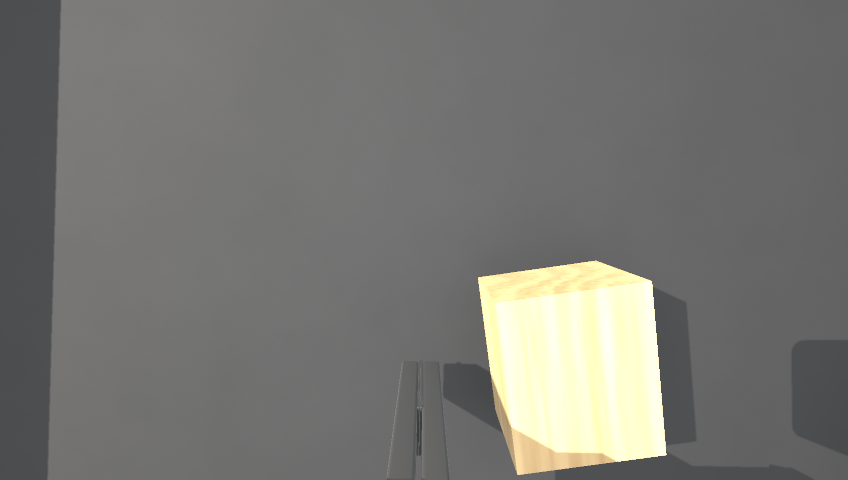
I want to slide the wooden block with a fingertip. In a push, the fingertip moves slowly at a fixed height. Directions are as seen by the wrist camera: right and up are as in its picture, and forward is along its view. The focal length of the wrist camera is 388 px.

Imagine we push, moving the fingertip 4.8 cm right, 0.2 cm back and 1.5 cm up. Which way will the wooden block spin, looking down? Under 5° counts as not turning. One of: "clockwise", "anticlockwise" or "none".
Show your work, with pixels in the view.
The push goes from (420, 378) to (531, 345).
In the view, it goes mostly right.
The center of mass is at (561, 355).
The push's line passes above the center of mass.
Pushing right, above the center of mass, turns it clockwise.
Answer: clockwise

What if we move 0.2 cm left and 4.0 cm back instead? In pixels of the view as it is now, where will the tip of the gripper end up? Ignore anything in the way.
(413, 422)
